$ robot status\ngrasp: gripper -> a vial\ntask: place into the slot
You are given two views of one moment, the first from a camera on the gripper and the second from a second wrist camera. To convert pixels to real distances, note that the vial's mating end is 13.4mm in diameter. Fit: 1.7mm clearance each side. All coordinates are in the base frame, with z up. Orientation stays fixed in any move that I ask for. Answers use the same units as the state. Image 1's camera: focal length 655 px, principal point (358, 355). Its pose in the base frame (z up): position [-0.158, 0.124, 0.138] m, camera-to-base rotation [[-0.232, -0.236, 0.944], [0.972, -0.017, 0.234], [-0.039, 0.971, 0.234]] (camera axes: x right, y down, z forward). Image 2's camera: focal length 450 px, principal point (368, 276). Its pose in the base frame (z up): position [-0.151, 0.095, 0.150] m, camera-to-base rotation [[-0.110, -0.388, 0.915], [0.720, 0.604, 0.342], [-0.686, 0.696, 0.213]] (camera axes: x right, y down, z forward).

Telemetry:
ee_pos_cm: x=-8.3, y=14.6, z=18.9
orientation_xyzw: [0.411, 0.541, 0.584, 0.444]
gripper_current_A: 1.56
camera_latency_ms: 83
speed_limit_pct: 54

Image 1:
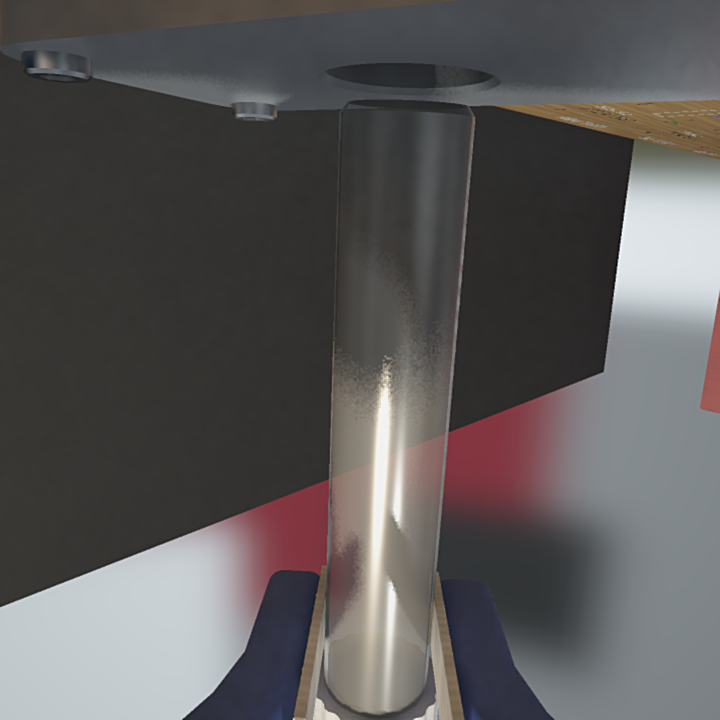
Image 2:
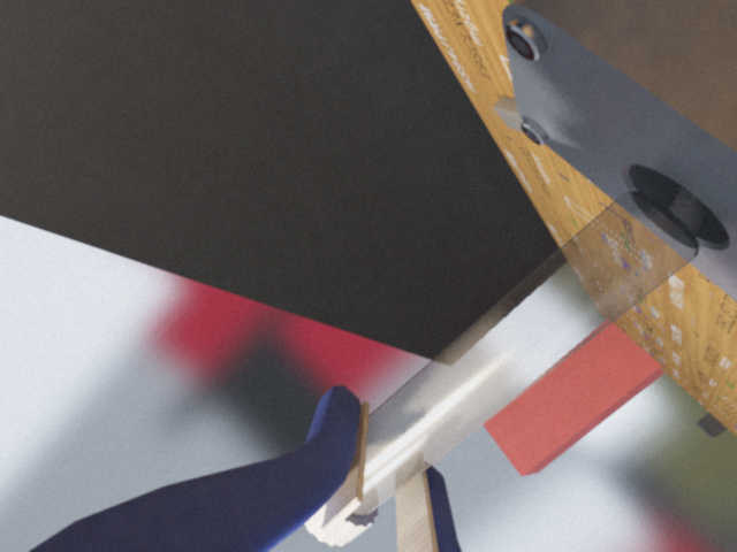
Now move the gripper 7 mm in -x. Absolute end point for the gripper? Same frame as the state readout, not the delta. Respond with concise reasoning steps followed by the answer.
Now at x=-8.3, y=14.6, z=18.9
Move by x=-0.7, y=0.0, z=0.0
x: -8.3 - 0.7 = -9.0
y: 14.6 + 0.0 = 14.6
z: 18.9 + 0.0 = 18.9
Answer: x=-9.0, y=14.6, z=18.9

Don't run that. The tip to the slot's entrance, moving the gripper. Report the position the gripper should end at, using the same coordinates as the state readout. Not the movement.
x=-8.2, y=14.6, z=18.7

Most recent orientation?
[0.411, 0.541, 0.584, 0.444]
